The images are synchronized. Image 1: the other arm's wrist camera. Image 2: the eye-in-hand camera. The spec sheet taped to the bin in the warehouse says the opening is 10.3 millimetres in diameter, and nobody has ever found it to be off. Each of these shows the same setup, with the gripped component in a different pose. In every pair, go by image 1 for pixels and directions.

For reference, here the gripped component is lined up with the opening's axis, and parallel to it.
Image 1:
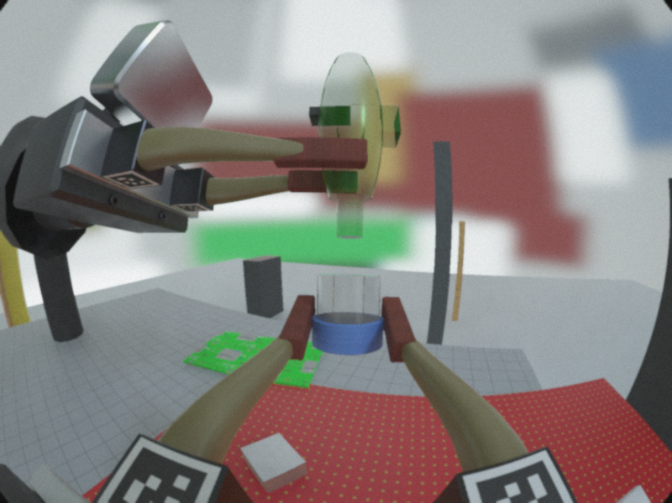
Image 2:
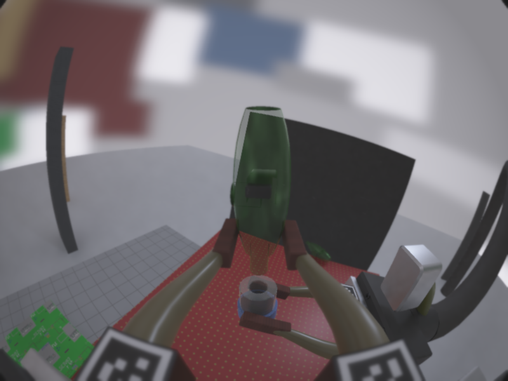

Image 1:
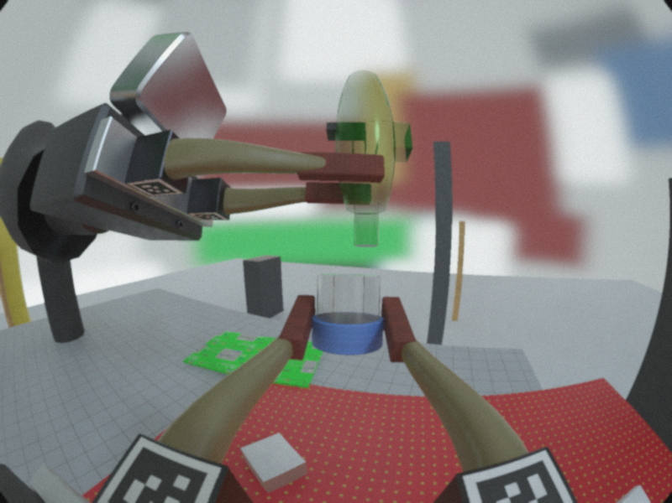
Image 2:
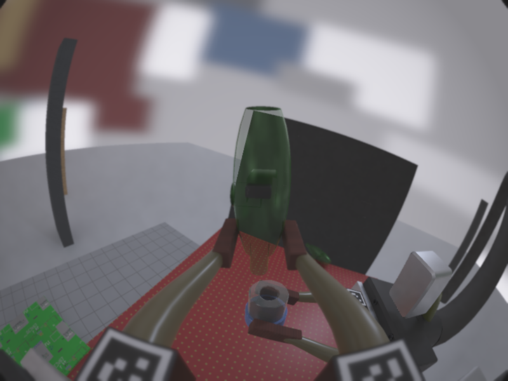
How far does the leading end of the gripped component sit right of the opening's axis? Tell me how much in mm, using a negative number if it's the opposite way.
6
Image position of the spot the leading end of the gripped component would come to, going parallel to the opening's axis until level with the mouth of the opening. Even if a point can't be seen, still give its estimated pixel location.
[365, 274]
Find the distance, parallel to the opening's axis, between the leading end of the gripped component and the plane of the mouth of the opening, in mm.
10 mm

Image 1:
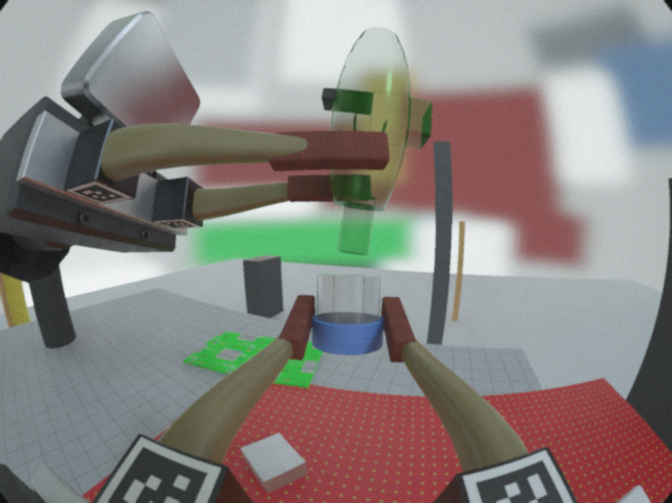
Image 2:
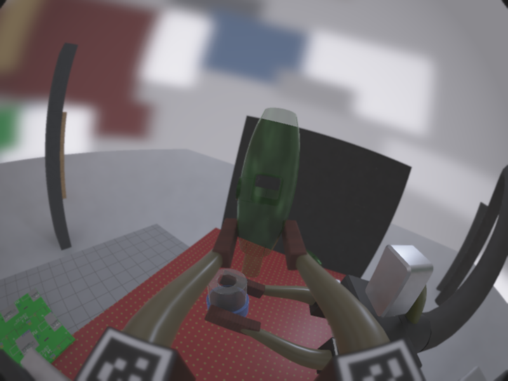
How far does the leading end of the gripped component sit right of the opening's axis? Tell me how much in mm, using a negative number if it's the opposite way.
1
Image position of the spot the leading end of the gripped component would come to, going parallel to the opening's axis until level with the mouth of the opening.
[351, 275]
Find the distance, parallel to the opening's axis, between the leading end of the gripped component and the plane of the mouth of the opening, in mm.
7 mm

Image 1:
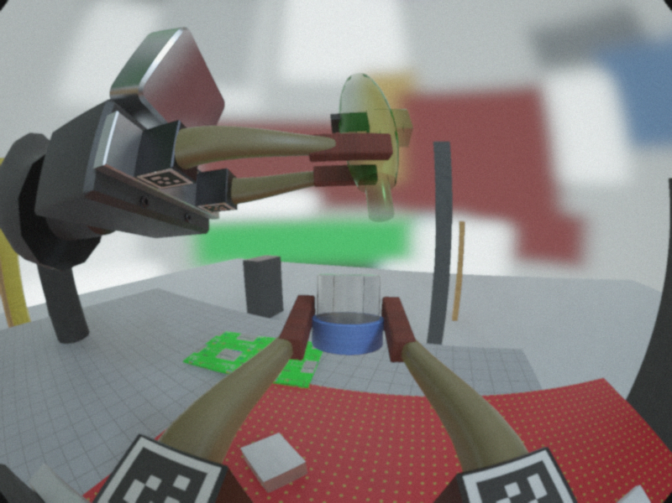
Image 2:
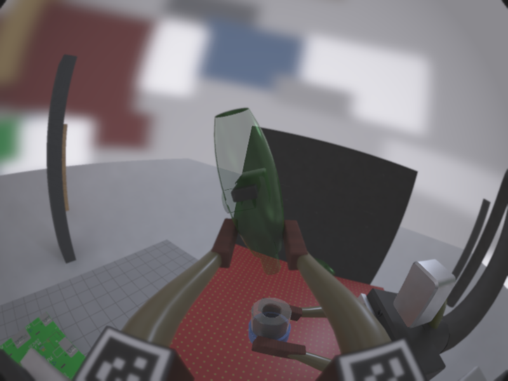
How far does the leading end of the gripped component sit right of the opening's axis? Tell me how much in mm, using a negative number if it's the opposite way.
11
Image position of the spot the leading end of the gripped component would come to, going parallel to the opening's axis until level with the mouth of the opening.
[381, 275]
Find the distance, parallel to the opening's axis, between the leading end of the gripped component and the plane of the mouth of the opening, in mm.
20 mm
